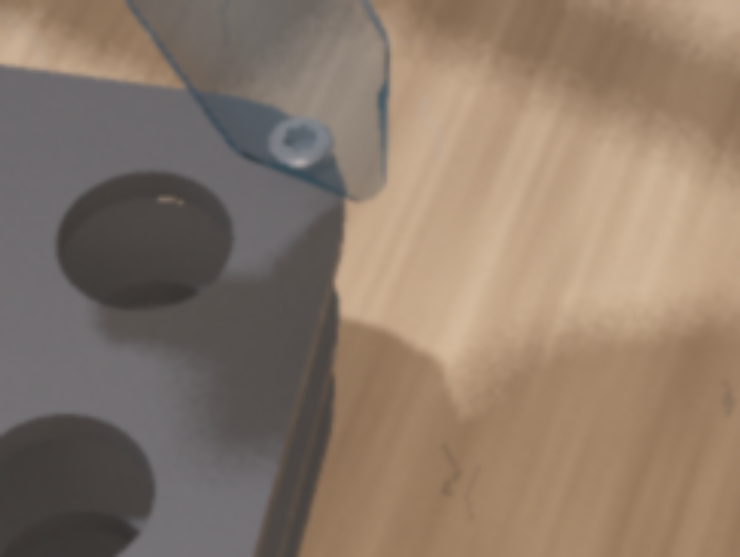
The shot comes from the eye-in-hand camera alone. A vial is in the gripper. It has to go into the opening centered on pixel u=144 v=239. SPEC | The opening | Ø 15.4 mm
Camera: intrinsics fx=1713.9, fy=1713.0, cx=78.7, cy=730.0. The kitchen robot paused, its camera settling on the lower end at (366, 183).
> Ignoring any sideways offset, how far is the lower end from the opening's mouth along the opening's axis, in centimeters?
0.7 cm
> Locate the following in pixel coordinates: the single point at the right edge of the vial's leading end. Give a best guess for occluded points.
(387, 176)
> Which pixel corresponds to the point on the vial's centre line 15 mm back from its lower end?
(288, 62)
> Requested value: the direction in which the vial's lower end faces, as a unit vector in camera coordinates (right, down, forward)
[0.52, 0.35, 0.78]
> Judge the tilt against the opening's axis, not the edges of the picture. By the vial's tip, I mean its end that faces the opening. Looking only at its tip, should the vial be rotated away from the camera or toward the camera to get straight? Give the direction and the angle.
Toward the camera, 2°
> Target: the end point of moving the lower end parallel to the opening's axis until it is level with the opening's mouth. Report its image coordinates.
(362, 244)
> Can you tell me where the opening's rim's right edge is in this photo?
(233, 235)
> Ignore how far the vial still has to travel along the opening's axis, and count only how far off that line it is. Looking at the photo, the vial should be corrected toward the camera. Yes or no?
No
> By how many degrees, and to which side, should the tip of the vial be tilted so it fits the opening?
25° to the left
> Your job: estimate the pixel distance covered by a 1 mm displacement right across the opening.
11.6
